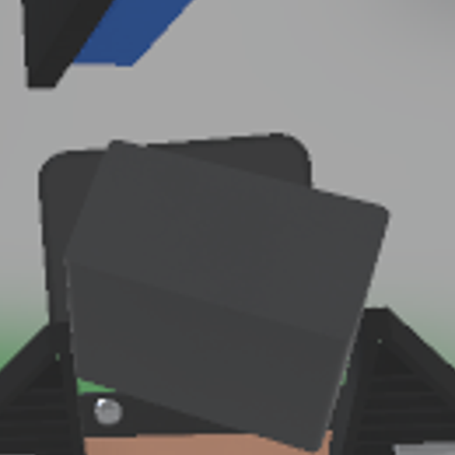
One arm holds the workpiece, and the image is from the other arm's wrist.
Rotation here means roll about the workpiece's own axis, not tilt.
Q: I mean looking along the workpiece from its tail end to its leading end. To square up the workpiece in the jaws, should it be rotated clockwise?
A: Yes
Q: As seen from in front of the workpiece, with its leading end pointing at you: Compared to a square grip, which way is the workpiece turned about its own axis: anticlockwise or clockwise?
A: Clockwise
